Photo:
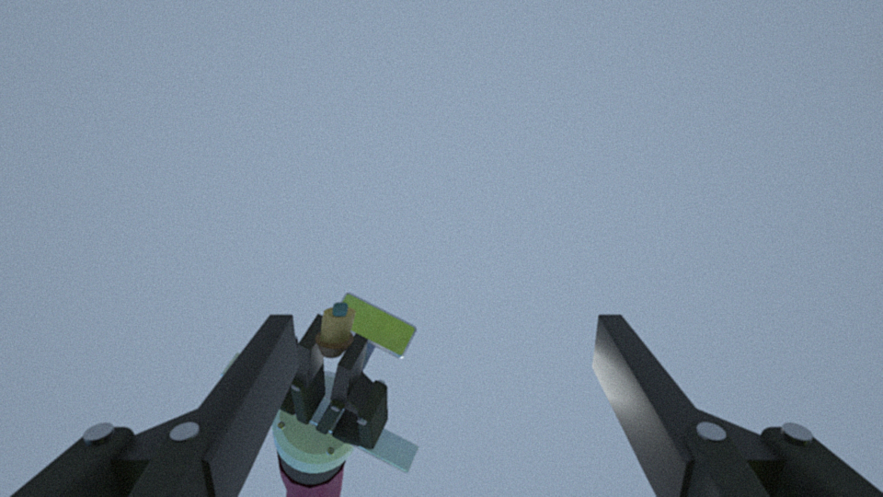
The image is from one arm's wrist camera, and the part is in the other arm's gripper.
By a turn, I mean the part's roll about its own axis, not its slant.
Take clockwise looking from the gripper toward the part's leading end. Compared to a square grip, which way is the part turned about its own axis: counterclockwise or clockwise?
clockwise
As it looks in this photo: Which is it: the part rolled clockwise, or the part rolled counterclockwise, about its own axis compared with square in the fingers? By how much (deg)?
counterclockwise, 31°
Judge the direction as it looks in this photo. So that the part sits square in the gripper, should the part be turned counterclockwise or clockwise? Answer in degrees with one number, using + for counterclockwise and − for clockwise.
-31
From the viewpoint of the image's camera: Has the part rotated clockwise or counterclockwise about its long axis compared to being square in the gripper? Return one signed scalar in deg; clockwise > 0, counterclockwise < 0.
-31
